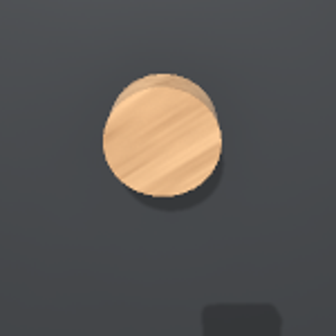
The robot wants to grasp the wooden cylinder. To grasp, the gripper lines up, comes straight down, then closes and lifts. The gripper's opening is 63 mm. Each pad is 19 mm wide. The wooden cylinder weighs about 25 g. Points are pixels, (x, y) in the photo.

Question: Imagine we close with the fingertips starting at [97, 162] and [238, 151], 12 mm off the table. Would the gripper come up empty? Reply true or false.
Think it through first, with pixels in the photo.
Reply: Way in: clear.
The fingers overlap it by 10 mm from their tips.
Width at the pads: 48 mm
Once gripped, the pads press on it about 5° from head-on.
Weight: about 25 g
Center of mass: [162, 134], 10 mm horizontally from the middle of where it's gripped
The pads can hold that.
Answer: false
